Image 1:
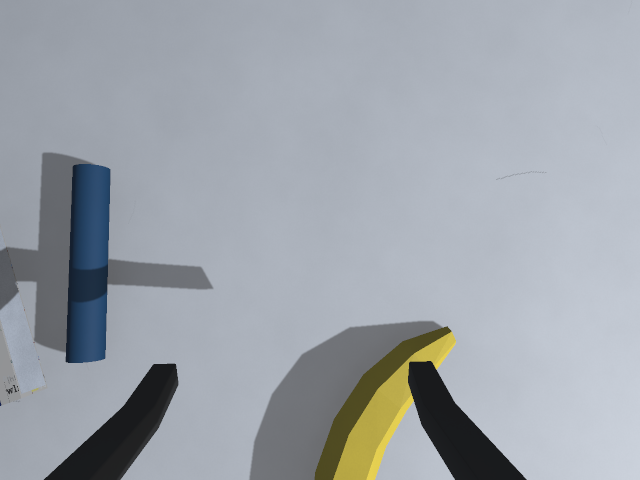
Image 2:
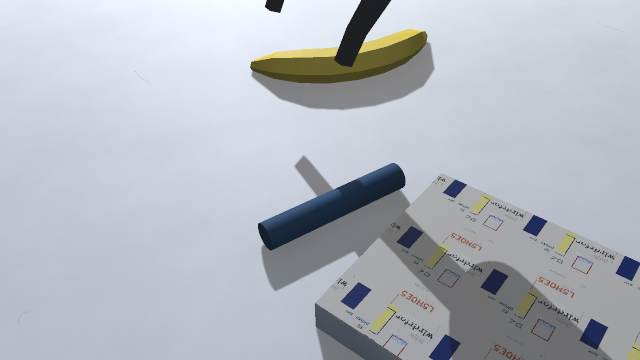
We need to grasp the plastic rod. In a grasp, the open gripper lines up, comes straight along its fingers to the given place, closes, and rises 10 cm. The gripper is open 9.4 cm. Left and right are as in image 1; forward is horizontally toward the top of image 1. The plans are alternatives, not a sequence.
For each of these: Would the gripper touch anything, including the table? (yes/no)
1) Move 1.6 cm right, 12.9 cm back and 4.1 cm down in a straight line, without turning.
no
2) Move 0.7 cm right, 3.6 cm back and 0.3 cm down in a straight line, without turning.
no
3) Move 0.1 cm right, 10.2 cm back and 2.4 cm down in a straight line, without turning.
no
